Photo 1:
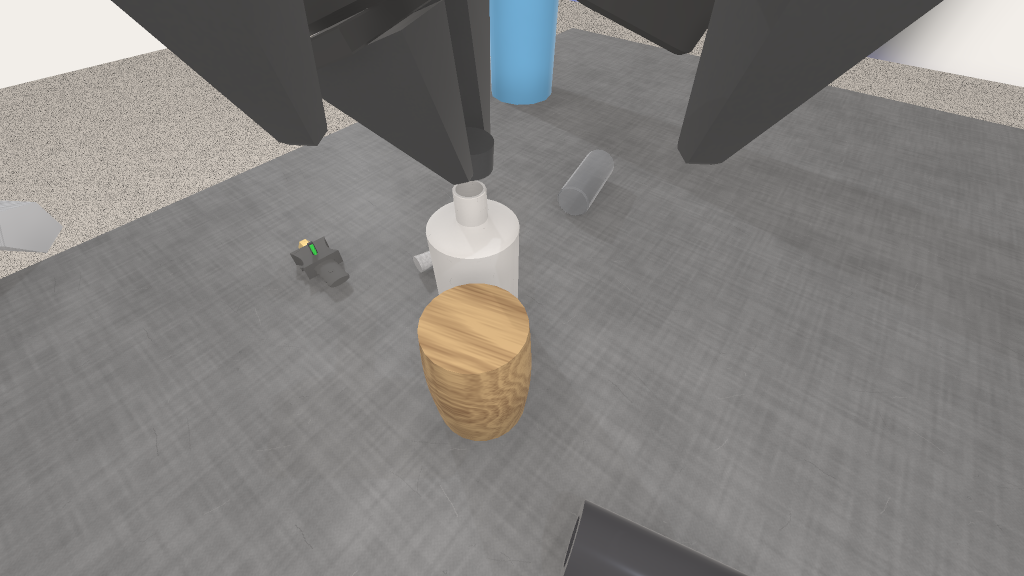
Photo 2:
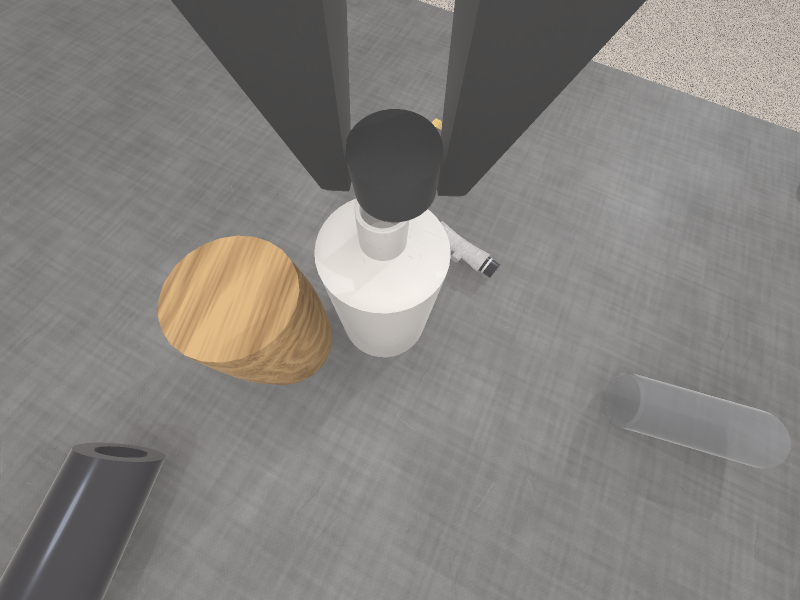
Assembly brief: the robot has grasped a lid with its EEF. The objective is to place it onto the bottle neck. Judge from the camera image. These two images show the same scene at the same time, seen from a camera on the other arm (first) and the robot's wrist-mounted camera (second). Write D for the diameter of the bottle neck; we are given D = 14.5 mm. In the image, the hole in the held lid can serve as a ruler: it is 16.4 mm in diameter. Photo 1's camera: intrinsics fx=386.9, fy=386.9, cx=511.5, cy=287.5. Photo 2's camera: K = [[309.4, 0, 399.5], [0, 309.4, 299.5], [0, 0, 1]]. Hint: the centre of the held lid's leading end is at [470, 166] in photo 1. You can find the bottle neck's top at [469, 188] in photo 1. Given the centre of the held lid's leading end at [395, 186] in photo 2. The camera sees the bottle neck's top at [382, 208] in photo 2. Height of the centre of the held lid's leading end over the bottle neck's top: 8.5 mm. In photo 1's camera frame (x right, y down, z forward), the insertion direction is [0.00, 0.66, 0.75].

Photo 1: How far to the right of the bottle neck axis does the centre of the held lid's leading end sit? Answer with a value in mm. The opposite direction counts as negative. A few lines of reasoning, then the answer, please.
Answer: Leading end at [470, 166], bottle neck at [469, 188]
Gap along the axis ≈ 8.5 mm
Pushed straight on, it lands at [471, 184]
Its miss has a component of 2.6 px to the right
Scale that way ≈ 2.35 px/mm
Offset = 2.6 / 2.35 = 1.1 mm
So: 1.1
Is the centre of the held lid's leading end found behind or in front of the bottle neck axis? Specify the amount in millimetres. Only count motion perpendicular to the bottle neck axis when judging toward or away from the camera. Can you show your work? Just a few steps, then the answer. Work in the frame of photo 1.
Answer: Photo 1: leading end at [470, 166], bottle neck at [469, 188]
Photo 2: leading end at [395, 186], bottle neck at [382, 208]
Let g be the gap along the axis, d the offset away from photo 1's camera, and s the offset to the right in photo 1
s ≈ 1.1 mm
In photo 1 it looks 8.7 mm out along the axis: 0.83 g + 0.56 d = 8.7
In photo 2 it looks 3.1 mm across the axis (right is positive): 0.96 d + 0.29 s = 3.1
Solving: g = 8.5 mm, d = 2.9 mm
So: 2.9 mm behind
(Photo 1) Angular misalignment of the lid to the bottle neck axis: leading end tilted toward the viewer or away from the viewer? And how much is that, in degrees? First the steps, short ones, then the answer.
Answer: Leading end at [470, 166]
10 mm back along its center line: [469, 145]
If it were straight, that would be at [468, 143]
The difference has a component of 1.0 px toward the viewer
At about 1.28 px/mm, that's 1.0 / 1.28 = 0.8 mm
Its top leans asin(0.8 / 10) = 5° that way, so its leading end points away from the viewer
So: 5° away
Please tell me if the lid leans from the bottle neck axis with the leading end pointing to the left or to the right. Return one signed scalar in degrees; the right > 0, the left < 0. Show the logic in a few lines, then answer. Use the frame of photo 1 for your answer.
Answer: Leading end at [470, 166]
10 mm back along its center line: [469, 145]
If it were straight, that would be at [468, 143]
The difference has a component of 1.6 px to the right
At about 2.56 px/mm, that's 1.6 / 2.56 = 0.6 mm
Its top leans asin(0.6 / 10) = 3° that way, so its leading end points to the left
So: -3
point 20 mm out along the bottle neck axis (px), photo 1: [465, 144]
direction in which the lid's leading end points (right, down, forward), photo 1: [-0.07, 0.61, 0.79]
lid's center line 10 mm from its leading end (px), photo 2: [394, 155]
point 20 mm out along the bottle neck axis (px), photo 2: [381, 144]
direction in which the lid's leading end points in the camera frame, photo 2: [0.01, 0.28, 0.96]
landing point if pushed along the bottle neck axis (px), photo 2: [394, 209]
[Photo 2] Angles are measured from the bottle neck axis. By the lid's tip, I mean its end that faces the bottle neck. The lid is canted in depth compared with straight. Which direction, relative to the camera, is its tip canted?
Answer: Away from the camera
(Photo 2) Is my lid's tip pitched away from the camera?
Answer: Yes.
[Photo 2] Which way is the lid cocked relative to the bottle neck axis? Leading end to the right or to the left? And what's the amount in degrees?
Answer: 3° right
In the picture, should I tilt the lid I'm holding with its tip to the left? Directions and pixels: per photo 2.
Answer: Yes
